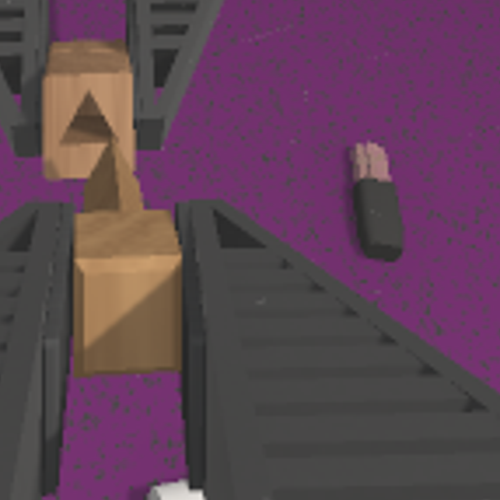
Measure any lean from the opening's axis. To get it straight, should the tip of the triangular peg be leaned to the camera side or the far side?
Lean it 2° to the camera side.

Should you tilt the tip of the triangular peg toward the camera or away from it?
toward

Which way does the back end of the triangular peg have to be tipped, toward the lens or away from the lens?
Away from the lens

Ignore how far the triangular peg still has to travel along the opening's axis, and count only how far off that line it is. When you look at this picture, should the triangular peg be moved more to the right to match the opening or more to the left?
left

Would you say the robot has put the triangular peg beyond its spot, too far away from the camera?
Yes

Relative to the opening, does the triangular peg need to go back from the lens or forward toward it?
Forward toward the lens, 2.4 mm.

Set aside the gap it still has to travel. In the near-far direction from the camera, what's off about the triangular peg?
It's too far from the camera.
